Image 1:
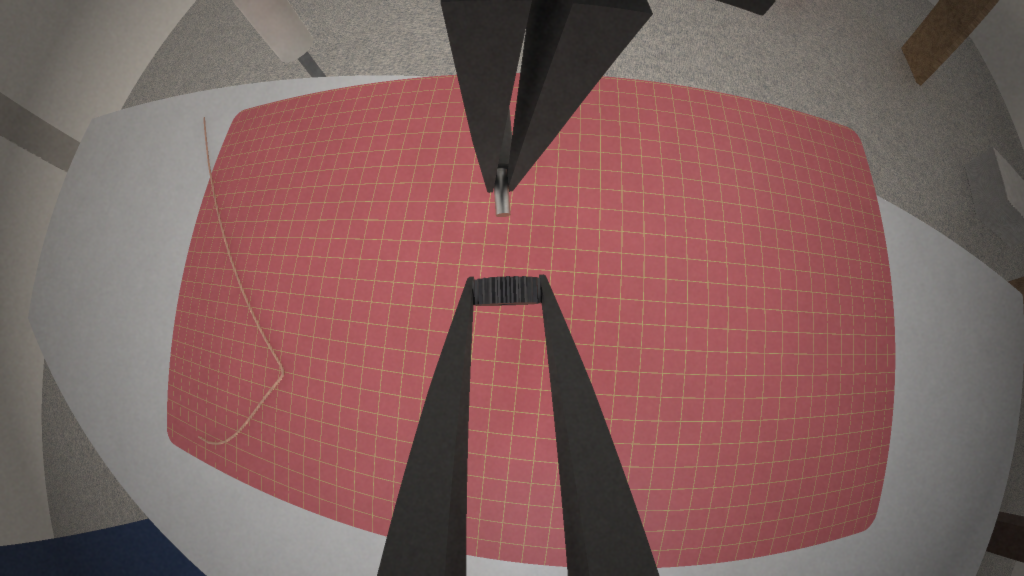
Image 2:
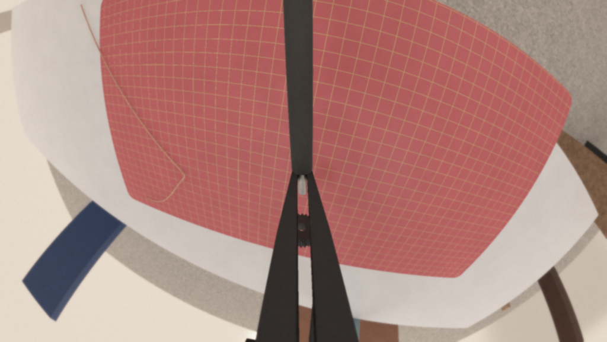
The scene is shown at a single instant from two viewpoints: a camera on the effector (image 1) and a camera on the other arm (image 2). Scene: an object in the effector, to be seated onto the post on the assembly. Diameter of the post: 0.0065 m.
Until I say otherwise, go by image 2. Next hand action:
Tilt the object's tail end 3° to the right, pivoting on its leading end. Move the object 1.5 mm to the right and 9.6 mm further from the camera. Then guide it straight on.
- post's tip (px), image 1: (503, 215)
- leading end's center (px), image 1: (506, 280)
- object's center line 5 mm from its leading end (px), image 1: (507, 292)
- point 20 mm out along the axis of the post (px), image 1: (506, 260)
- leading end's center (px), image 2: (301, 226)
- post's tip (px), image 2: (302, 191)
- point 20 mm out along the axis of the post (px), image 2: (303, 209)
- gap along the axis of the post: 29.1 mm
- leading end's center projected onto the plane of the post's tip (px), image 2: (300, 201)
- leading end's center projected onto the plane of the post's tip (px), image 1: (501, 208)
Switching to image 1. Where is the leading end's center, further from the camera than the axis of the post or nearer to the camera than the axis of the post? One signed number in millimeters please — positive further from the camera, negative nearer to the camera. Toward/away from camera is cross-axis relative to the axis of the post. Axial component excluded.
-9.7
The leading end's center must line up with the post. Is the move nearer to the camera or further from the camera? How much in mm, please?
9.7 mm further
